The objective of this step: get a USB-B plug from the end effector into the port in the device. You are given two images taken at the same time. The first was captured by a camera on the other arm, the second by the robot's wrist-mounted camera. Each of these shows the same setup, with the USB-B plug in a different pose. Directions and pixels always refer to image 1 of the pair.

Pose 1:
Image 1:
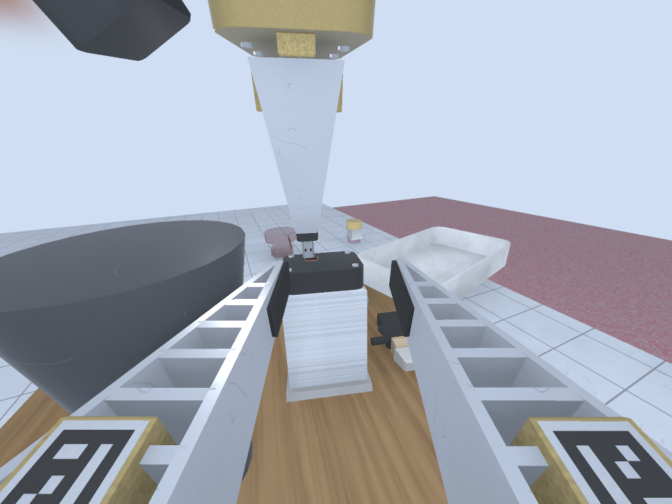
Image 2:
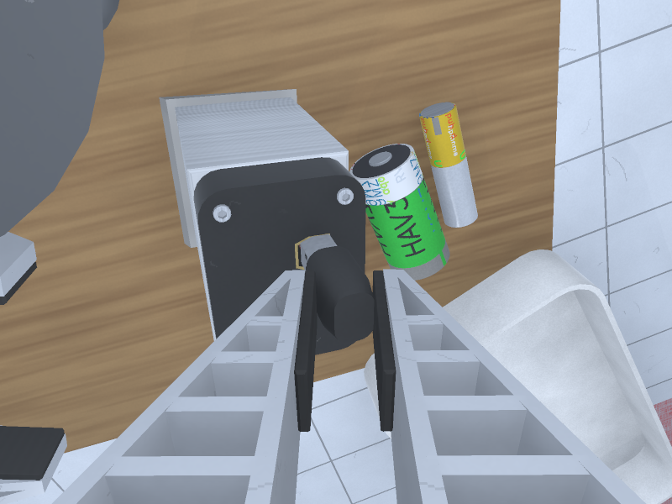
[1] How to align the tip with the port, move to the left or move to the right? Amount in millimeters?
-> 1.8 mm right
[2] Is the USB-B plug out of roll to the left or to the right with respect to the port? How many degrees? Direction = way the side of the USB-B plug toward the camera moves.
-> 0 degrees
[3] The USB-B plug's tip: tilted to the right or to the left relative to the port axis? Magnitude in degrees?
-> 0 degrees
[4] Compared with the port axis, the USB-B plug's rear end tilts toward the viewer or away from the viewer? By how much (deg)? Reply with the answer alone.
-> 0 degrees
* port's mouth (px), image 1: [311, 259]
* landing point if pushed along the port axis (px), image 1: [308, 259]

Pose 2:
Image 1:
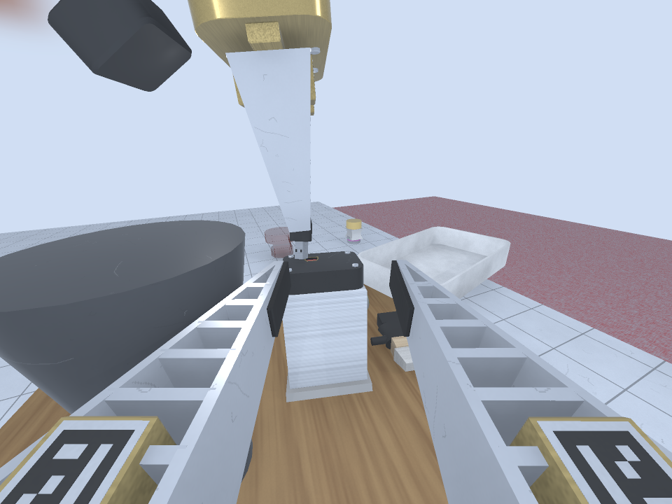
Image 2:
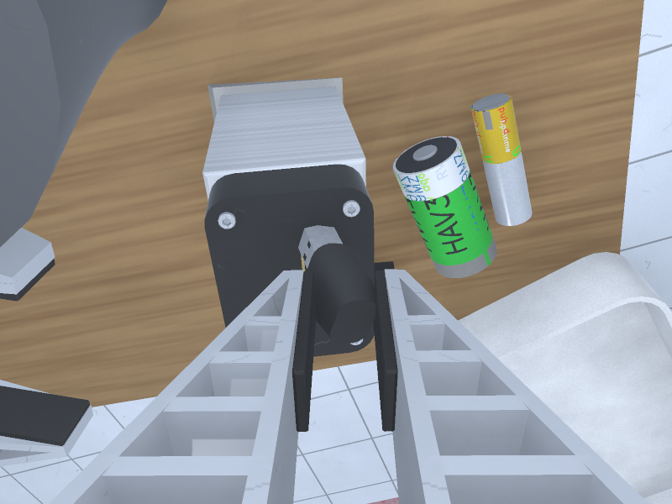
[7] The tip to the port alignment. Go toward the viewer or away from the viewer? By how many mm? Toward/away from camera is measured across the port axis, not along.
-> 0.6 mm away
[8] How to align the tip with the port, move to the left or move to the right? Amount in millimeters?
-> 7.4 mm right
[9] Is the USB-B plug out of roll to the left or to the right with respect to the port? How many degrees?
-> 20 degrees left
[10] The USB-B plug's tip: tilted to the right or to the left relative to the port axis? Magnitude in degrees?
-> 5 degrees left
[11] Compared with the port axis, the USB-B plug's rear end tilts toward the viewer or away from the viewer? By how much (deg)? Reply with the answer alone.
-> 10 degrees away
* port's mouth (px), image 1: [311, 259]
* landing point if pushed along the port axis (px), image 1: [300, 260]

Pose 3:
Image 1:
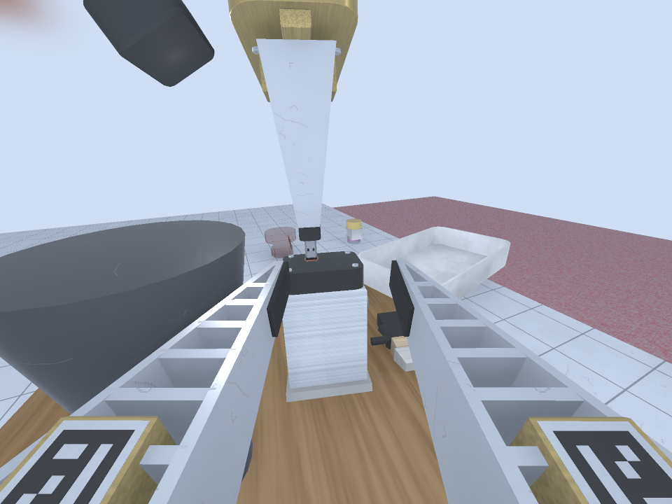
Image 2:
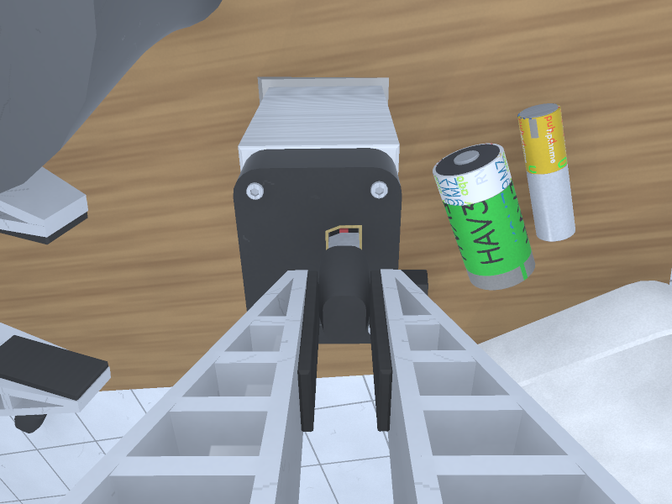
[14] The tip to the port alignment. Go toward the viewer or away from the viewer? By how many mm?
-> 0.0 mm
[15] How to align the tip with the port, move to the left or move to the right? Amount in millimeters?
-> 0.0 mm
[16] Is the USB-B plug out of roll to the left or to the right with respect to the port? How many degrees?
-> 0 degrees
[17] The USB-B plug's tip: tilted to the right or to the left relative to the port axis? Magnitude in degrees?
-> 0 degrees
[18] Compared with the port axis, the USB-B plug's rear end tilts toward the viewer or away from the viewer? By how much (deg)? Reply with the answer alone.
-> 0 degrees
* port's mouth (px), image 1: [311, 259]
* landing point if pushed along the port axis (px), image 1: [311, 259]

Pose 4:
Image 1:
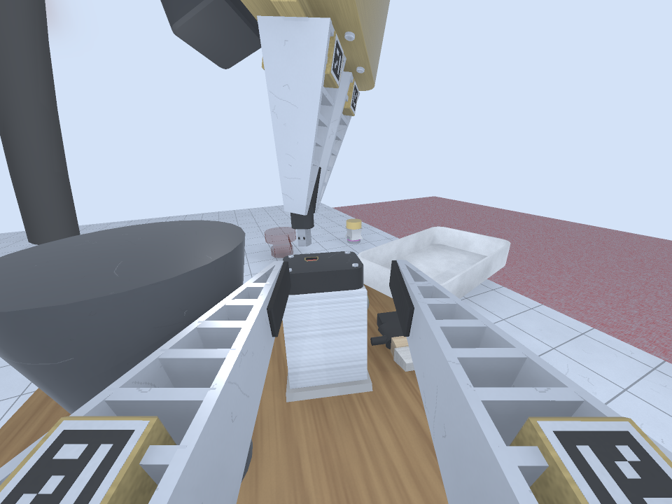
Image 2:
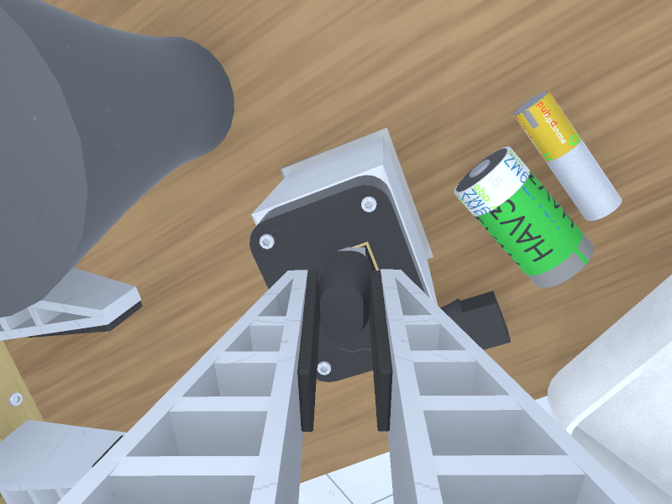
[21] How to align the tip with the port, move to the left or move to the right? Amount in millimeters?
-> 4.2 mm right
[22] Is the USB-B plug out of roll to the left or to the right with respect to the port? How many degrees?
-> 21 degrees left
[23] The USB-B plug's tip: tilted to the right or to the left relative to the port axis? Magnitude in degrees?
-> 0 degrees
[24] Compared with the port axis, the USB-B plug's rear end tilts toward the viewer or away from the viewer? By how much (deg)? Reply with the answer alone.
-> 0 degrees
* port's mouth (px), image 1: [311, 259]
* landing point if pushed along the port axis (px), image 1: [305, 259]

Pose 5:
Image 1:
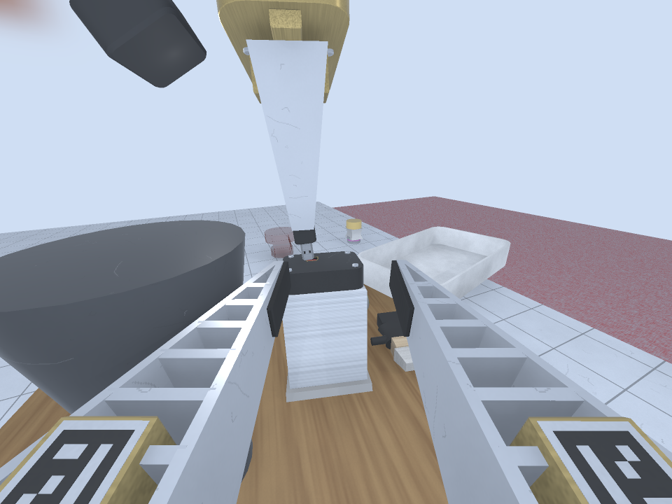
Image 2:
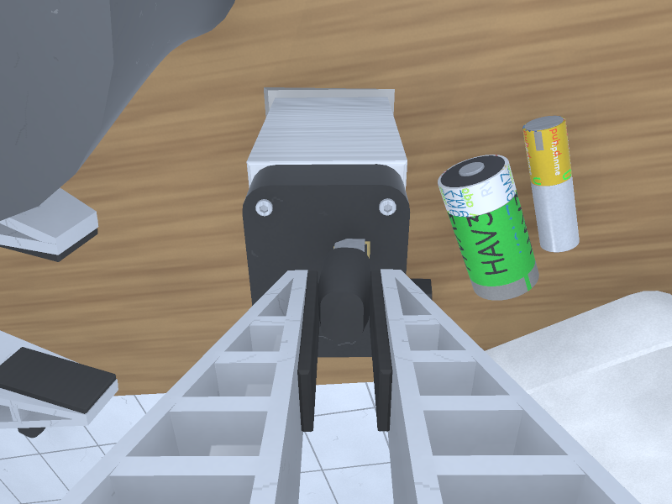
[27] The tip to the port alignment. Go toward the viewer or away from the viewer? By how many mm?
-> 0.5 mm away
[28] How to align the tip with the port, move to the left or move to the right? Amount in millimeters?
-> 2.1 mm right
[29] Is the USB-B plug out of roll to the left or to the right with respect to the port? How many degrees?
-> 0 degrees
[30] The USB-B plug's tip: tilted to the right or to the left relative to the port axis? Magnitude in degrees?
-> 5 degrees right
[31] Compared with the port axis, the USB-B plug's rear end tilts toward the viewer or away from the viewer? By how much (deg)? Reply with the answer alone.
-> 4 degrees toward
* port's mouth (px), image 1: [311, 259]
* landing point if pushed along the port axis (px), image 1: [308, 259]
